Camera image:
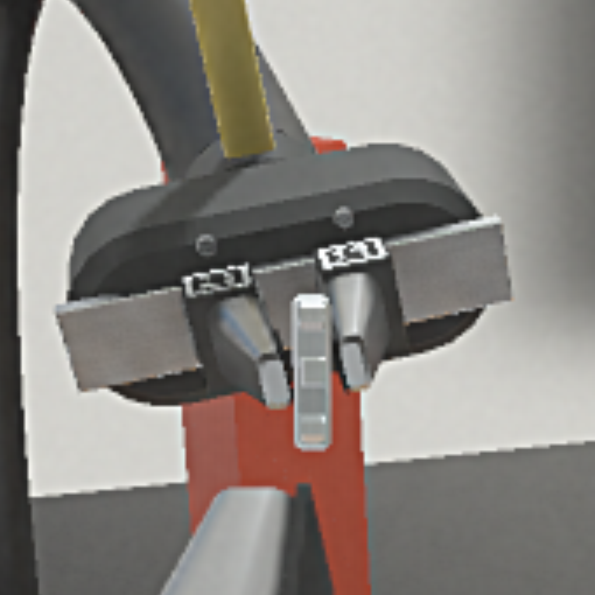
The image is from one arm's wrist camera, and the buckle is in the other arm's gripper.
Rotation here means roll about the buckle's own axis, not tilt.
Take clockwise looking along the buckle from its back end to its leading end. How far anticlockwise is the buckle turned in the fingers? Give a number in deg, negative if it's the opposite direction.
12.7

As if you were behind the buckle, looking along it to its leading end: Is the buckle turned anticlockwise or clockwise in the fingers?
Anticlockwise

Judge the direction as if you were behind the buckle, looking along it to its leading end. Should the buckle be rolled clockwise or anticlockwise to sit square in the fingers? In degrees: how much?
Clockwise, 12.7 degrees

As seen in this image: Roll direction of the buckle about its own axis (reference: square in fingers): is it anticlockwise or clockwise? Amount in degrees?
Clockwise, 12.7 degrees
